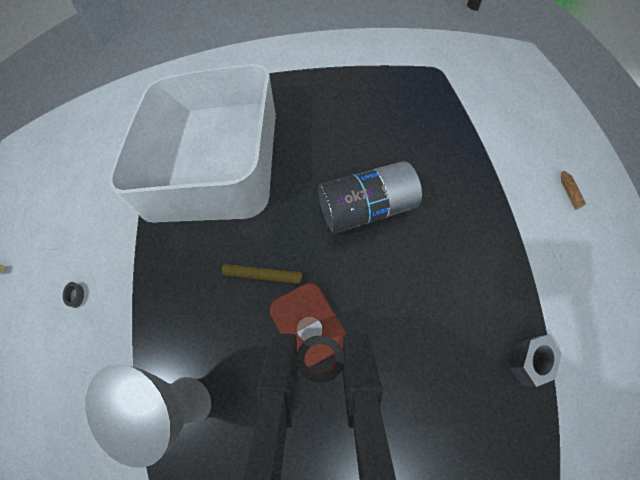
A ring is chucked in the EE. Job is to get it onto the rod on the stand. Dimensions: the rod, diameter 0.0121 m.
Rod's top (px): (309, 329)
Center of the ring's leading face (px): (319, 357)
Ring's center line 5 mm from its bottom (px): (320, 359)
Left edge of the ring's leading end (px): (296, 357)
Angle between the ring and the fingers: 29°
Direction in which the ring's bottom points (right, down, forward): [-0.07, 0.27, 0.96]
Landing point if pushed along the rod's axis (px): (319, 357)
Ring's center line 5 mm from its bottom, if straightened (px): (319, 357)

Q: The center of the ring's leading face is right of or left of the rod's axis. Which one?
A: Right

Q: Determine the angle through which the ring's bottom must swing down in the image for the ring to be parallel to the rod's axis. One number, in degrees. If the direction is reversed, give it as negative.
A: 6

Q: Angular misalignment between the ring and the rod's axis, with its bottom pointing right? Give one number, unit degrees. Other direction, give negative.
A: -4

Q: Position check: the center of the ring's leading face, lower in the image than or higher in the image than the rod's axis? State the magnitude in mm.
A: 13.7 mm lower

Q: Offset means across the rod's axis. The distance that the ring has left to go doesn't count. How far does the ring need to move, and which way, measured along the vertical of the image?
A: 13.7 mm toward the top
